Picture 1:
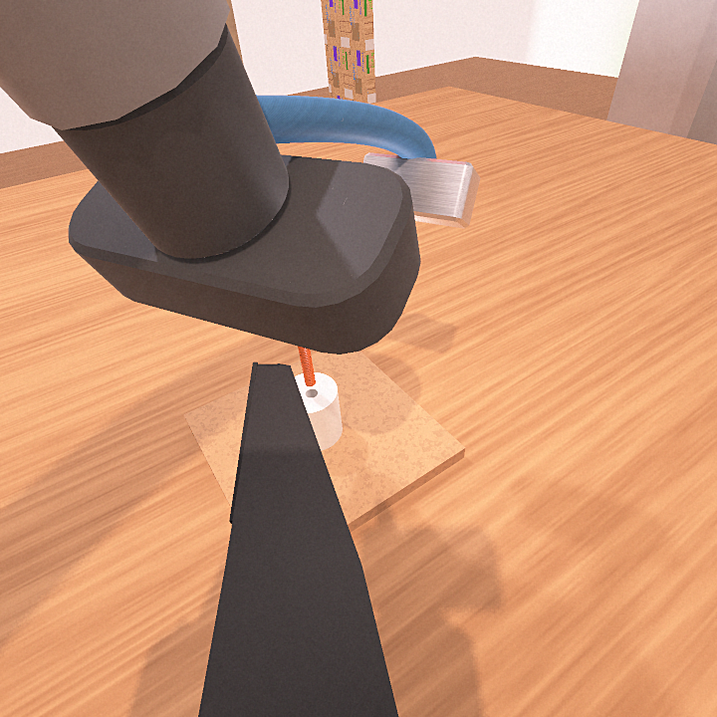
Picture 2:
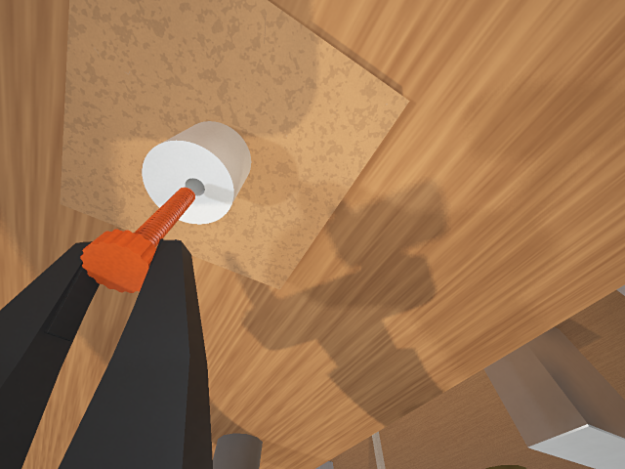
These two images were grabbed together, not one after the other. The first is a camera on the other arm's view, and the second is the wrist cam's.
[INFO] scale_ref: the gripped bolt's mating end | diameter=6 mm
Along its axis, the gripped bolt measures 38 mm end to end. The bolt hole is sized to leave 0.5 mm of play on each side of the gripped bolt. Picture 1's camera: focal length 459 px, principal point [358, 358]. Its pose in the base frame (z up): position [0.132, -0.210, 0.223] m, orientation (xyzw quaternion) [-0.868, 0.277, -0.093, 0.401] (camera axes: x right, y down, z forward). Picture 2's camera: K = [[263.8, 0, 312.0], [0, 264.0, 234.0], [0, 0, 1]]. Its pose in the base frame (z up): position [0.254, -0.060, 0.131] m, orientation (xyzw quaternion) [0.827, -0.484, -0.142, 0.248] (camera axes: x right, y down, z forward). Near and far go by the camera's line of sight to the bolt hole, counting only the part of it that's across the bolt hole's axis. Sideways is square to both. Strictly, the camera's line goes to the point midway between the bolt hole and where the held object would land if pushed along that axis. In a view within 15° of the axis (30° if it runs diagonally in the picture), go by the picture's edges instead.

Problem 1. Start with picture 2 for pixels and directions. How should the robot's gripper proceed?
It's lined up and straight, so slide it straight in.
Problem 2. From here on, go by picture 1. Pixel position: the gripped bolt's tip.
[310, 383]
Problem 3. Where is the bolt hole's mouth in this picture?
[311, 393]
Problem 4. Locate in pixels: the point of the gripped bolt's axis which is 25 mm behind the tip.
[304, 348]
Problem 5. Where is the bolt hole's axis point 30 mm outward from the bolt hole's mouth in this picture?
[304, 352]
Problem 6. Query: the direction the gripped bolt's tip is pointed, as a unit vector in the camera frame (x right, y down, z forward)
[0.06, 0.75, 0.66]
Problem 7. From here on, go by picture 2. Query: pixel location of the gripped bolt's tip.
[186, 195]
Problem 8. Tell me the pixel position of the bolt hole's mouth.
[194, 187]
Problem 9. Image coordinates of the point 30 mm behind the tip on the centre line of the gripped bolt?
[137, 248]
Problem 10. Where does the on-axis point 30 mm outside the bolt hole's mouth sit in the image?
[153, 232]
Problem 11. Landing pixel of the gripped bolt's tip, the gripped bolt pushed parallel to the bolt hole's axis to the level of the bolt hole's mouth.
[195, 186]
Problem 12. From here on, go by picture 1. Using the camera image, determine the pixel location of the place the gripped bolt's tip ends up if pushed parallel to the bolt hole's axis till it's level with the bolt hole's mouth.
[312, 393]
